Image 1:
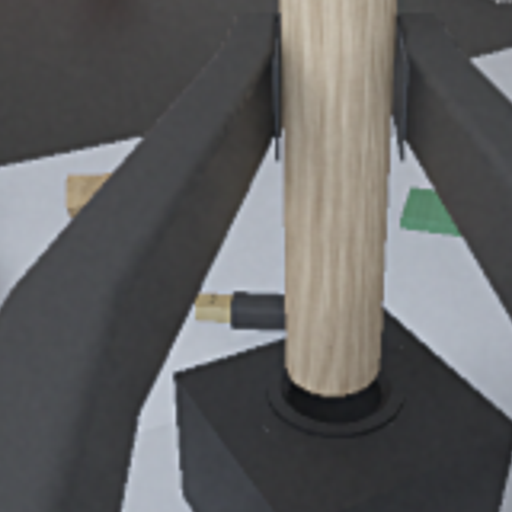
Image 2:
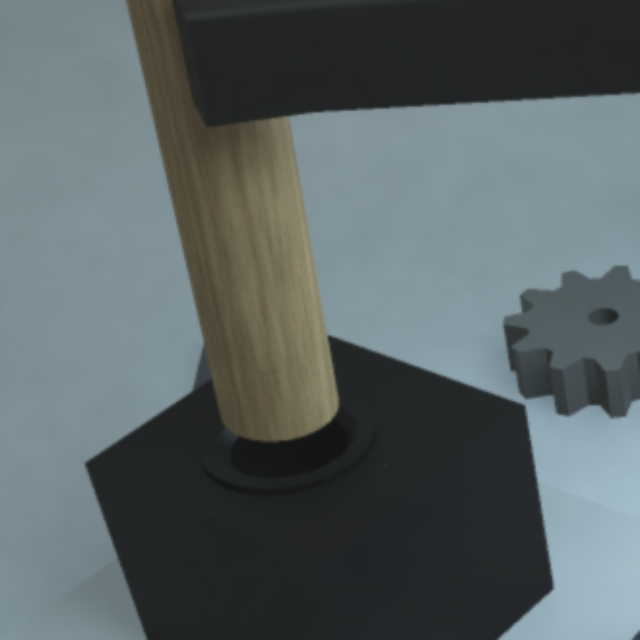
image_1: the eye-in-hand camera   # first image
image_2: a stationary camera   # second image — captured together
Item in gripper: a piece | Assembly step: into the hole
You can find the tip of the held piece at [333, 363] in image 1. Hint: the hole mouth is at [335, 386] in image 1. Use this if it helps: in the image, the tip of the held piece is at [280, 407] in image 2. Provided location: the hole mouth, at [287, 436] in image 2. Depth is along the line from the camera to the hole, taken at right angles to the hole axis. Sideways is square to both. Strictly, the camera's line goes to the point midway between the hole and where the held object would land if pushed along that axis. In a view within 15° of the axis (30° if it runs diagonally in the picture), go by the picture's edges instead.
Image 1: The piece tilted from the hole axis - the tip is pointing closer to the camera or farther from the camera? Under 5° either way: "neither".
neither
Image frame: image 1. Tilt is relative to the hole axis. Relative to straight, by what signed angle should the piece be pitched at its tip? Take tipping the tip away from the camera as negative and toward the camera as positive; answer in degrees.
+3°
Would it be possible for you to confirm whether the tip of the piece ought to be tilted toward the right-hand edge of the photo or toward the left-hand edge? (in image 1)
It ought to be tilted toward the left-hand edge.
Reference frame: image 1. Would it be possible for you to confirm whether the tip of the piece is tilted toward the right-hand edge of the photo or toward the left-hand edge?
It is tilted toward the right-hand edge.
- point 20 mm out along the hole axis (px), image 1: [339, 319]
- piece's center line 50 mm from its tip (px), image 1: [336, 177]
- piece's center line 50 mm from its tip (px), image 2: [229, 155]
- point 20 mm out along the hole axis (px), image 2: [262, 344]
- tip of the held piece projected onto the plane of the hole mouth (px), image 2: [288, 439]
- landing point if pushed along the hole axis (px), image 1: [331, 386]
